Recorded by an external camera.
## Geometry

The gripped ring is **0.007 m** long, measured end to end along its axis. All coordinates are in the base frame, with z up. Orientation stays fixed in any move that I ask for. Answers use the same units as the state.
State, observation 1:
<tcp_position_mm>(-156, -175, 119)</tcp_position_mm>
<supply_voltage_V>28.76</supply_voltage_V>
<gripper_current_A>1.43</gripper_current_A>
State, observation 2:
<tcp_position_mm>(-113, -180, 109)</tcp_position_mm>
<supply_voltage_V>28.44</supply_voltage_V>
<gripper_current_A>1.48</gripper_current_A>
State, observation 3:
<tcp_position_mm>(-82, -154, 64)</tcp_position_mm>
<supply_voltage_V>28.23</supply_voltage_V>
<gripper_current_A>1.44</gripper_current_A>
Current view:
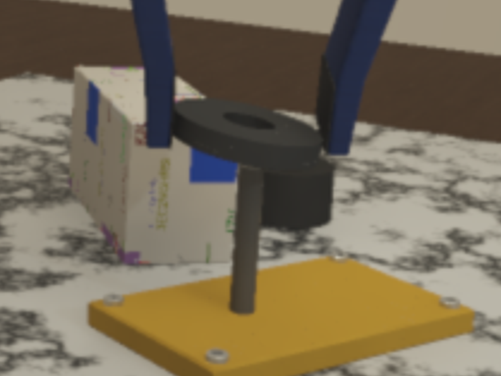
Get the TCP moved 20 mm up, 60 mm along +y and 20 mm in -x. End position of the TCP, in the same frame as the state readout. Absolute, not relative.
(-102, -94, 84)

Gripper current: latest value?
1.44 A
